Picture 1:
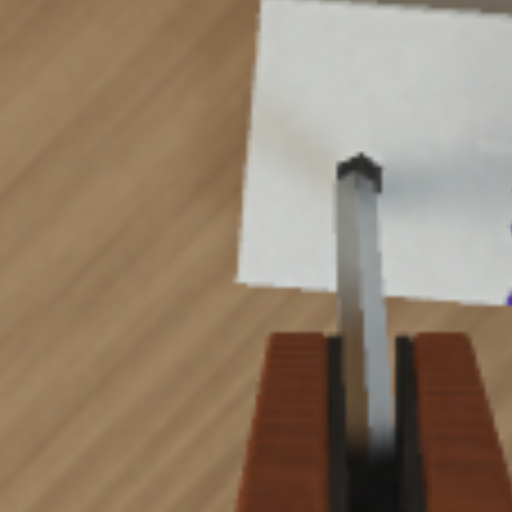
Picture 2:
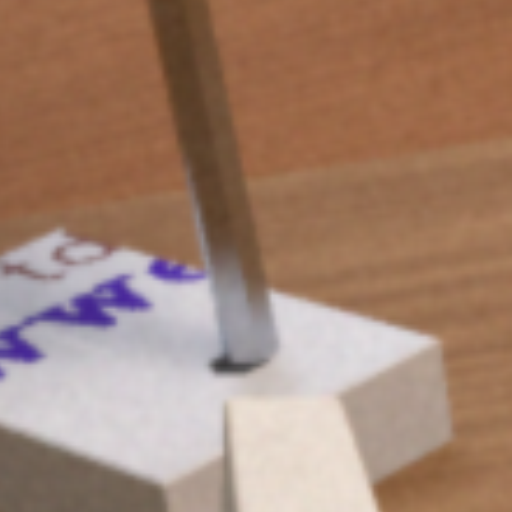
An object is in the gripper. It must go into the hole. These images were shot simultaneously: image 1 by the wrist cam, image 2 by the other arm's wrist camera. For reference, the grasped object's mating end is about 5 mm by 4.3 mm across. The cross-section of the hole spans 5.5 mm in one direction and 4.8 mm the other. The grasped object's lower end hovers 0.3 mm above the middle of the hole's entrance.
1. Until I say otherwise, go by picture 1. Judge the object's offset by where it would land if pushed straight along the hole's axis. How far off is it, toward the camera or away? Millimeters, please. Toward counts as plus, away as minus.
-1.3 mm
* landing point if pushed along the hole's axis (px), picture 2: x=253, y=357
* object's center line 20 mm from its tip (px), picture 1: x=361, y=315
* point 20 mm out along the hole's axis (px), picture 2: x=199, y=138
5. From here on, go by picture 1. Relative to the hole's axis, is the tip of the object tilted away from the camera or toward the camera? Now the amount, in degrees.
3° away
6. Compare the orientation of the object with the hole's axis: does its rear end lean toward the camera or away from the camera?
toward
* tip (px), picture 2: x=252, y=354
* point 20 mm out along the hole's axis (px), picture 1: x=365, y=310
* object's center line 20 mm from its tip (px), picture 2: x=205, y=134
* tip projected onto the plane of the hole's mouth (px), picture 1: x=354, y=191
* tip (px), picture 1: x=354, y=193
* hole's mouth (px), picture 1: x=359, y=179
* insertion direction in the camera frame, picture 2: [0.14, 0.89, 0.43]
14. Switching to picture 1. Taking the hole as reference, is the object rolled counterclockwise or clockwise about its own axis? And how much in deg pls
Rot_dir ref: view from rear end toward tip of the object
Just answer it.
4° counterclockwise
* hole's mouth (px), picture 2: x=238, y=362
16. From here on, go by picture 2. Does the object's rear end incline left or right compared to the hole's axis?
left
